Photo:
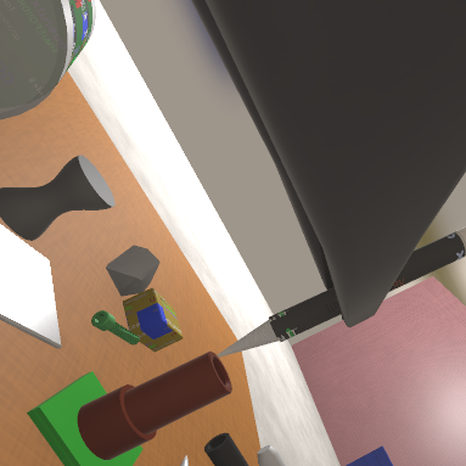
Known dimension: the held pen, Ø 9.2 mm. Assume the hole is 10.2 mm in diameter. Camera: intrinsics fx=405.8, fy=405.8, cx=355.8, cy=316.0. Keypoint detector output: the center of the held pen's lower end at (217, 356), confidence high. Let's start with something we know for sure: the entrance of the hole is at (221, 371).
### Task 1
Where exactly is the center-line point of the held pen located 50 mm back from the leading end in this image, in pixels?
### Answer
(356, 291)

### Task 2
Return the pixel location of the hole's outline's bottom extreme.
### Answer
(227, 384)

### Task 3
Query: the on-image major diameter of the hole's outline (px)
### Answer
29 px

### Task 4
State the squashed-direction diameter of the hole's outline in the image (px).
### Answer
7 px

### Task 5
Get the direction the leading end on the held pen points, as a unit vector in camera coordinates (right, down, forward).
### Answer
[-0.90, 0.42, -0.08]

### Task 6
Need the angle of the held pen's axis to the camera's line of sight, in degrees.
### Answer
75 degrees

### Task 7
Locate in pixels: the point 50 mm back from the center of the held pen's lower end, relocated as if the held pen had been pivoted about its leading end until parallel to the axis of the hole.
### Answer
(354, 290)

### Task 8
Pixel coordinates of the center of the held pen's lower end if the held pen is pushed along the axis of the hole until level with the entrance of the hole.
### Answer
(207, 360)

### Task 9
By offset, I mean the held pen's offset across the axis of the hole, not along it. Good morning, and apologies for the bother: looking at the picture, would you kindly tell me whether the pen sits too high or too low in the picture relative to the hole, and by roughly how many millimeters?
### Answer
Too high, by 5 mm

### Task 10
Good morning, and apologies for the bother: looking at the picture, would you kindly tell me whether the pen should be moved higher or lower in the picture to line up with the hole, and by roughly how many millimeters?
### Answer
Lower, by 5 mm

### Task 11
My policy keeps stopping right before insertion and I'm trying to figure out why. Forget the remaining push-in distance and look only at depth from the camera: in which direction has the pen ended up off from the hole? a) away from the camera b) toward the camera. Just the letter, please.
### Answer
b

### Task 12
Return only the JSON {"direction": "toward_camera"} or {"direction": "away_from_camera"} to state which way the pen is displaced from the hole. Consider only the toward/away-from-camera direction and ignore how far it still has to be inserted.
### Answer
{"direction": "toward_camera"}

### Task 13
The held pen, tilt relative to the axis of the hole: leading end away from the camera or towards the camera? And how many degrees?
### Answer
Away, 3 degrees
